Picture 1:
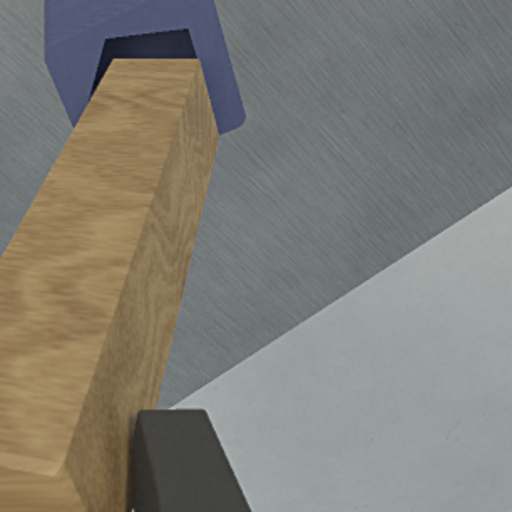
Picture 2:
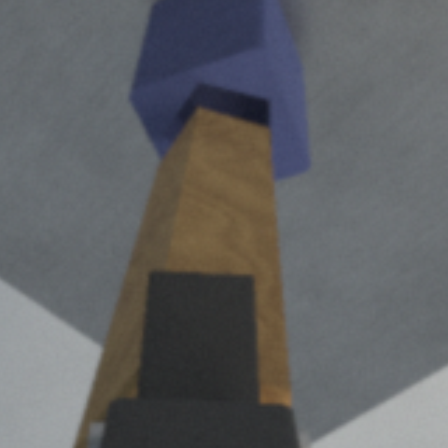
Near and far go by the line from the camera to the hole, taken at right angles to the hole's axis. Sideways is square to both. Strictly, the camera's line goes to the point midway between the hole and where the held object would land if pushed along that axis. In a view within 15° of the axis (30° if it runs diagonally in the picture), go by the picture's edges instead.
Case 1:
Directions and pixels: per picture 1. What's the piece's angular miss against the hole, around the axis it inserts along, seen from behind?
2 degrees clockwise

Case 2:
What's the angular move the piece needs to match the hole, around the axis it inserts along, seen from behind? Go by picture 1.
2 degrees counterclockwise

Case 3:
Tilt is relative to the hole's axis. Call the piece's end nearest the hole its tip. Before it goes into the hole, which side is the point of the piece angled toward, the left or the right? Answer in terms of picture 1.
It's angled toward the right.
